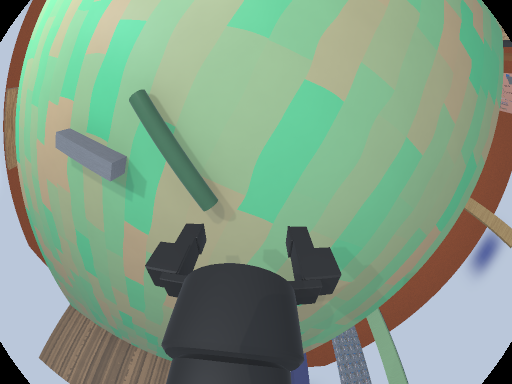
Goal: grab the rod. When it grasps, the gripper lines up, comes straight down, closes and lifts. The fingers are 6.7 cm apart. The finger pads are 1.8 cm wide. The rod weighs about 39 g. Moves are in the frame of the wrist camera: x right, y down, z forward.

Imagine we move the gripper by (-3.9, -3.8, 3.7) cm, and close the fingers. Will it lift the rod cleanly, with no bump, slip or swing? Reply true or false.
true

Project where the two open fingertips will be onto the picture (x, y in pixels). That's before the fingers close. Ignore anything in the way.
(179, 187) and (241, 188)

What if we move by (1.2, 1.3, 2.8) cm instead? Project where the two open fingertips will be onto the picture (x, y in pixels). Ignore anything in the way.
(225, 239) and (293, 240)

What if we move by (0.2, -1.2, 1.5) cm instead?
(211, 215) and (286, 217)
